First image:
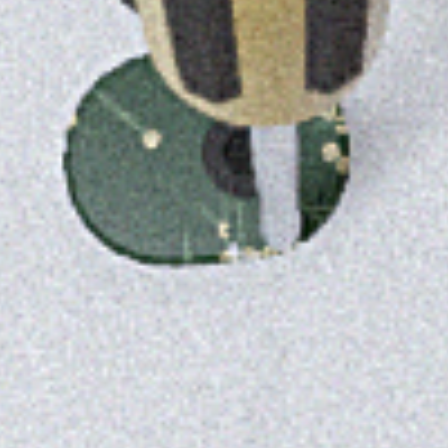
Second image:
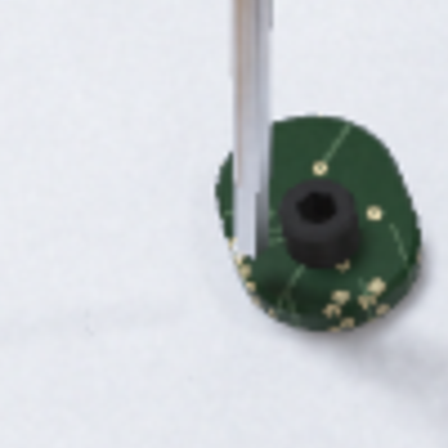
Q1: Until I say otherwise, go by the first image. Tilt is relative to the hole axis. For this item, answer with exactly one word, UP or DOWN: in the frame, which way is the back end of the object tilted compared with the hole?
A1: UP
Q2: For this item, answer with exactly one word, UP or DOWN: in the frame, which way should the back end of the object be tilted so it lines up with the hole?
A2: DOWN
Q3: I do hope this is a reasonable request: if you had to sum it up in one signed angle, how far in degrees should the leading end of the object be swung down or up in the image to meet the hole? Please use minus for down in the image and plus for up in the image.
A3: +8°
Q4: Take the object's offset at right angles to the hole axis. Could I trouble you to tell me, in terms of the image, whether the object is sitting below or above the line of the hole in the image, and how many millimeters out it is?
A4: Below, 7 mm
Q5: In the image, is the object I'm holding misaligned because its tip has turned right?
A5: No
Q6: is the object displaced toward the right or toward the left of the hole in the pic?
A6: toward the right
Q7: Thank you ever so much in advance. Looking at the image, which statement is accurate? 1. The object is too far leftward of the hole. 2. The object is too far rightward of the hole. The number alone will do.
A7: 2
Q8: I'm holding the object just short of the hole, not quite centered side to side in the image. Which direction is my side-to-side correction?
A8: Leftward.
